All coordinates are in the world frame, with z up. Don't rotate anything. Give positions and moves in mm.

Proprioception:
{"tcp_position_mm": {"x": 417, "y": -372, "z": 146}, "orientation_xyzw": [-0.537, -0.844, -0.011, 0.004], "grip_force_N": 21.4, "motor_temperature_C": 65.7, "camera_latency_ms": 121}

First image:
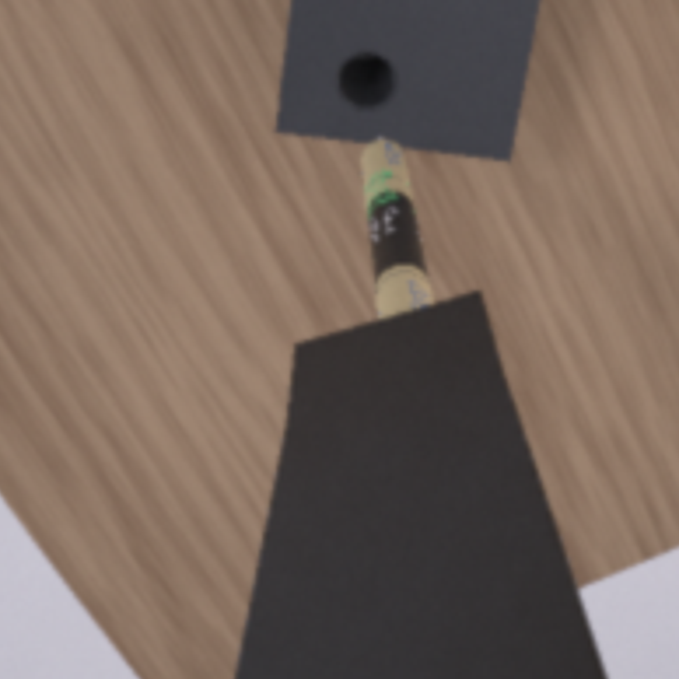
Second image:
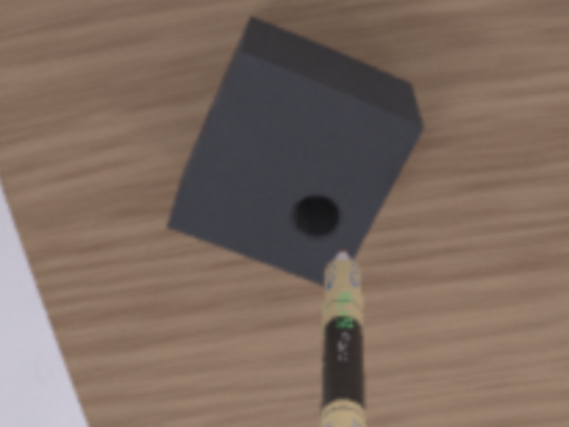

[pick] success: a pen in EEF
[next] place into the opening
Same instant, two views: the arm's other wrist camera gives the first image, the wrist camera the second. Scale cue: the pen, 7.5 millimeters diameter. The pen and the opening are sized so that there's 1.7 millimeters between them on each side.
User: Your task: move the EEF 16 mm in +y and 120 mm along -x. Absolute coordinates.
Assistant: {"x": 297, "y": -356, "z": 146}

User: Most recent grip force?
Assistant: 21.4 N
